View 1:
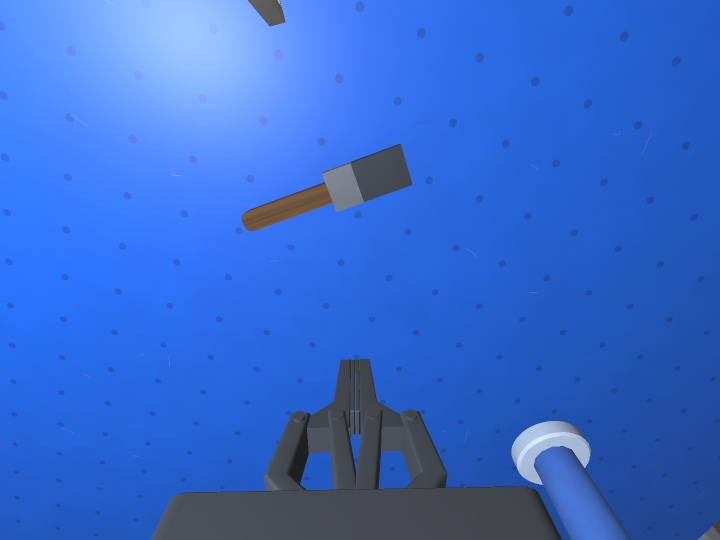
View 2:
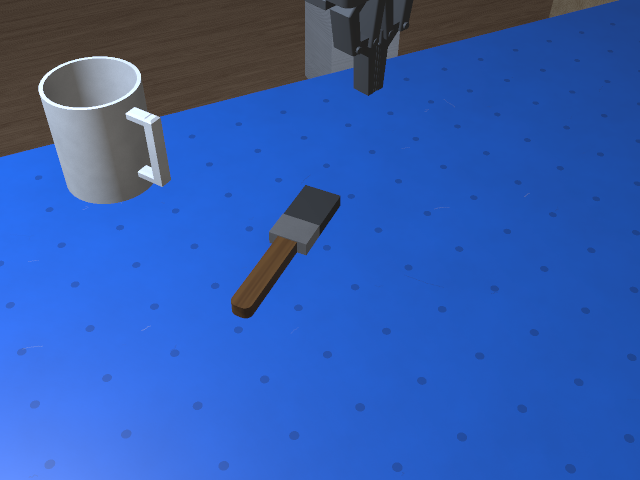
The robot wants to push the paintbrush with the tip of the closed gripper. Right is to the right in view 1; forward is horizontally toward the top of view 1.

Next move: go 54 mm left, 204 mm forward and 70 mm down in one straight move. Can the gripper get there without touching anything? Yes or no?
Yes
